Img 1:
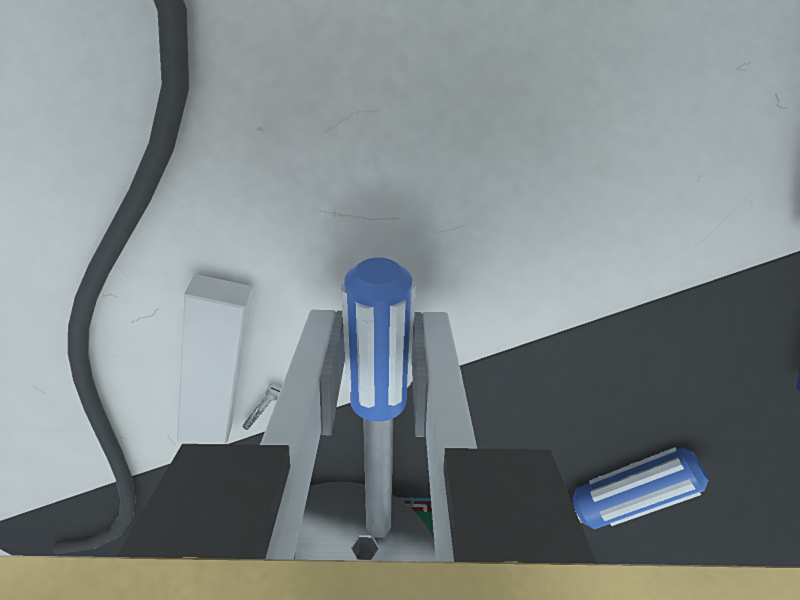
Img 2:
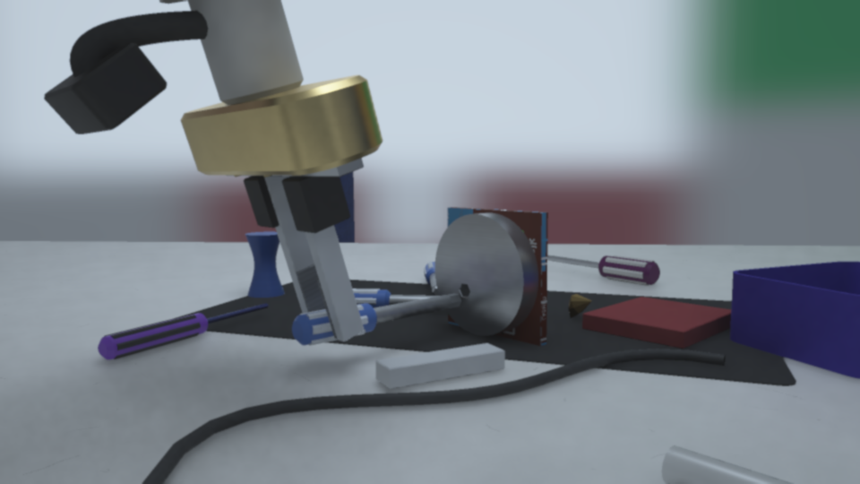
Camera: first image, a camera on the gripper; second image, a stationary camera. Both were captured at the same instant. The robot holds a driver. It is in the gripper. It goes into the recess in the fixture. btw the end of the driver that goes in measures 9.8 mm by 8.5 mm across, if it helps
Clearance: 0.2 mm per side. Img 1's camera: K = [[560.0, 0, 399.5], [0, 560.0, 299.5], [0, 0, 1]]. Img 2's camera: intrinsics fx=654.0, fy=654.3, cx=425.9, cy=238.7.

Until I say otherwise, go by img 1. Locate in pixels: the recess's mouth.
[365, 547]
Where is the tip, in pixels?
[378, 528]
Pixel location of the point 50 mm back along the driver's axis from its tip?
[378, 452]
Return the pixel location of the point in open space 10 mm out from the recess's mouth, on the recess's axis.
[364, 534]
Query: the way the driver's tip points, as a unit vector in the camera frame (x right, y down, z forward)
[-0.02, 0.78, 0.63]
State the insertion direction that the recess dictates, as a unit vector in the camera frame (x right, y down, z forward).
[-0.02, 0.78, 0.63]
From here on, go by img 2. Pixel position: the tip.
[457, 299]
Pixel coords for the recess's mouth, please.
[464, 290]
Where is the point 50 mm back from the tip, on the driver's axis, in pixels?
[402, 310]
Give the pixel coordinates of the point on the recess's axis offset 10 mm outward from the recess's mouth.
[454, 292]
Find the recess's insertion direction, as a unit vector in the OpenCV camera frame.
[0.75, -0.08, 0.66]
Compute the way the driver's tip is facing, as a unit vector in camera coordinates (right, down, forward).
[0.75, -0.08, 0.66]
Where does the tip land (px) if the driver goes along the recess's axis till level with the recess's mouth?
[459, 299]
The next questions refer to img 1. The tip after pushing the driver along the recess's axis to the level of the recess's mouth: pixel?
[378, 531]
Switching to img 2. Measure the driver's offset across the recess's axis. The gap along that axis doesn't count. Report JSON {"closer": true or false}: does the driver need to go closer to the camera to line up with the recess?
{"closer": true}
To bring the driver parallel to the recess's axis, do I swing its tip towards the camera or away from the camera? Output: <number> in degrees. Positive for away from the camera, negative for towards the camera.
0
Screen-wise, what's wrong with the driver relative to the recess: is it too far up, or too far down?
It's too far down on the screen.
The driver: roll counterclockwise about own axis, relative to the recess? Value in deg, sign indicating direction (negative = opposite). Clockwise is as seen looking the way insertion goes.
0
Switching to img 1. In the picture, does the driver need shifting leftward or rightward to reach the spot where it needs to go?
It needs shifting leftward.
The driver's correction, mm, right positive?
-5.4 mm
